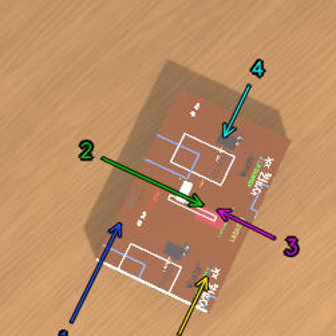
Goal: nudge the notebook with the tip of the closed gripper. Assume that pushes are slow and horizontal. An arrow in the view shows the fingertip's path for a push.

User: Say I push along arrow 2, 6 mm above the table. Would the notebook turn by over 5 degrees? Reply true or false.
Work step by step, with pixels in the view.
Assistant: The push goes from (102, 158) to (201, 204).
In the view, it goes mostly right.
The center of mass is at (194, 200).
The push's line passes through the center of mass.
Pushing right, through the center of mass, slides it with almost no turn.
Answer: false
